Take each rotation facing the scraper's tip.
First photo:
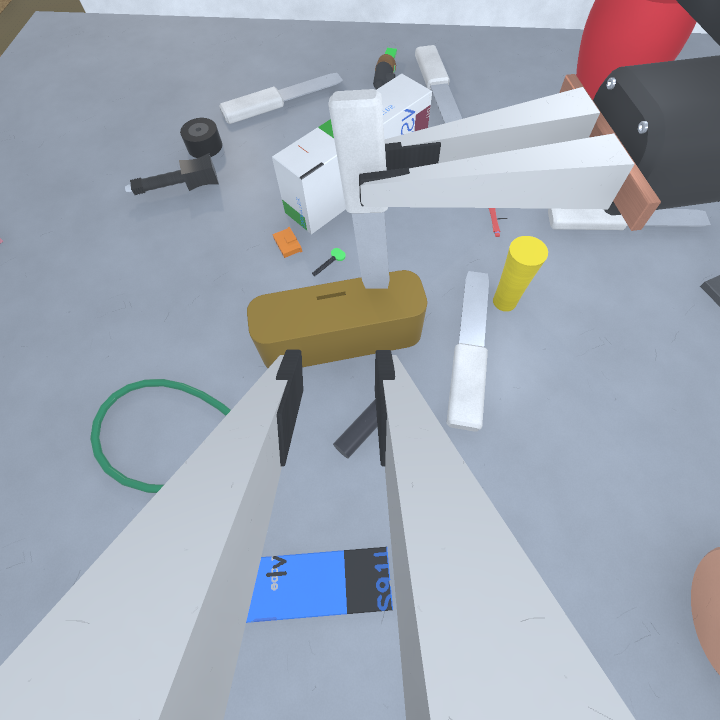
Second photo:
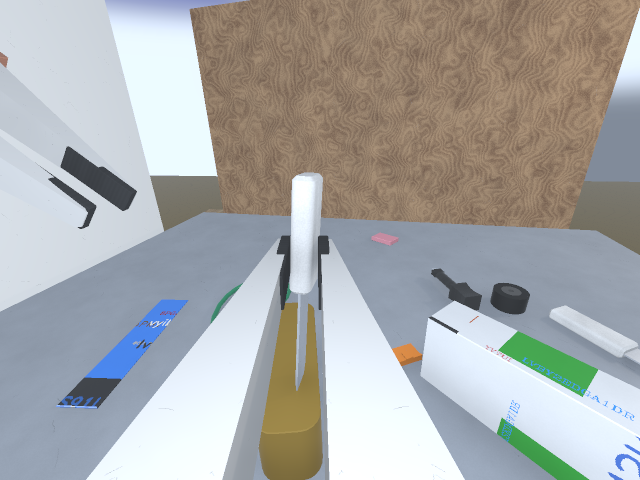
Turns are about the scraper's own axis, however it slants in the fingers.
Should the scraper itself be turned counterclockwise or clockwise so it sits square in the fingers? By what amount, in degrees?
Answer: clockwise, 13 degrees
